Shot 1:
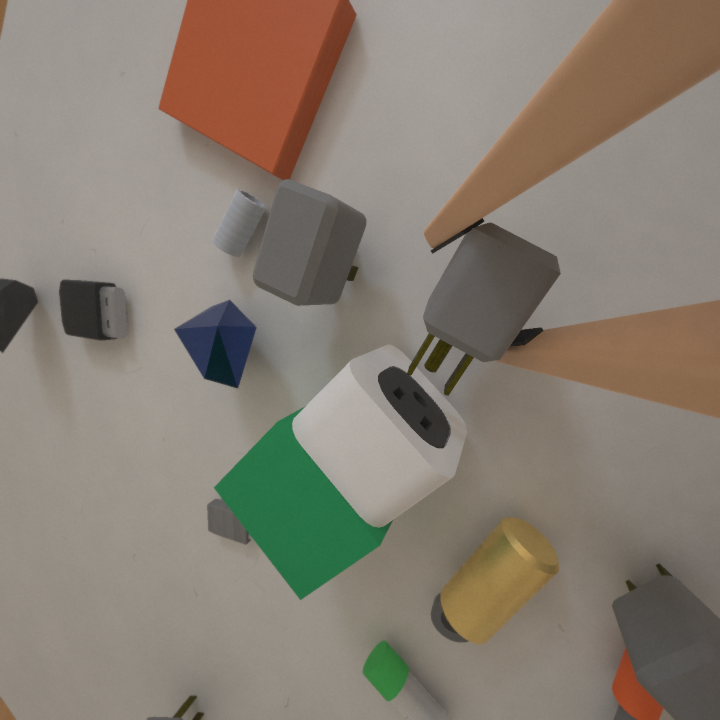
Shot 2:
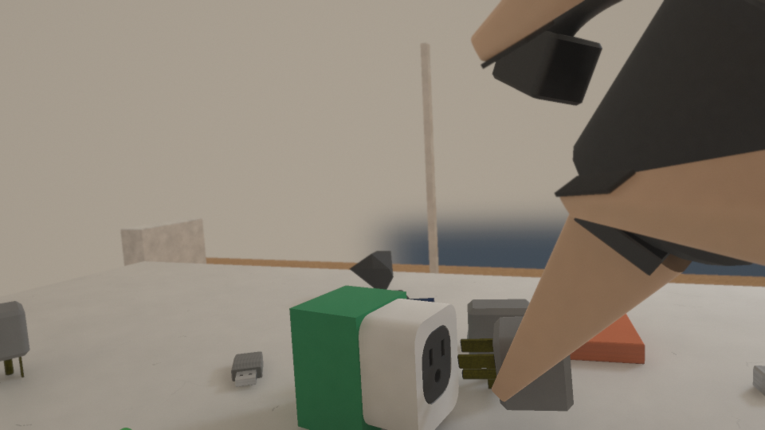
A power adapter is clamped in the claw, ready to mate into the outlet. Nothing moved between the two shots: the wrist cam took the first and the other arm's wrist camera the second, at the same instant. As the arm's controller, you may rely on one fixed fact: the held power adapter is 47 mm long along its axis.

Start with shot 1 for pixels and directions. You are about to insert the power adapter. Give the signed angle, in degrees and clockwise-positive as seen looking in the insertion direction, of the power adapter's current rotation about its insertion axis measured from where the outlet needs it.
-12°

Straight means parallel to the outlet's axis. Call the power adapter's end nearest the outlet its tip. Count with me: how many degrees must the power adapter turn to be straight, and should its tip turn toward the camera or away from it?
5 degrees, toward the camera.

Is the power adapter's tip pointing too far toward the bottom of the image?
Yes

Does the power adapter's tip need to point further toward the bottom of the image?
No

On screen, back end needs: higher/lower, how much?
Lower, 15°

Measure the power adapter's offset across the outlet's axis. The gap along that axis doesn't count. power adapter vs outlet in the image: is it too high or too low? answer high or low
high

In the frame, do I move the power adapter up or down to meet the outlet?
down

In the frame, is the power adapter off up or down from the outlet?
up
